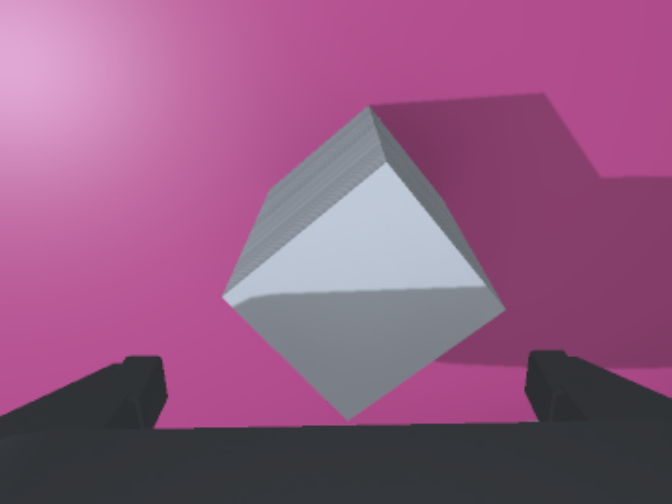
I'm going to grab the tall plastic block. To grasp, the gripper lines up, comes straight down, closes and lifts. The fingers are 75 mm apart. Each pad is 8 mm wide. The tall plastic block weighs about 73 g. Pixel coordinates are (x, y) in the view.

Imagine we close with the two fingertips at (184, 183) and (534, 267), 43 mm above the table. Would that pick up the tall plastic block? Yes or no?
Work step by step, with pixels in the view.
Way in: clear.
The fingers overlap it by 29 mm from their tips.
Width at the pads: 43 mm
Once gripped, the pads press on it about 10° from head-on.
Weight: about 73 g
Center of mass: (359, 235), 6 mm horizontally from the middle of where it's gripped
The pads can hold that.
Answer: Yes
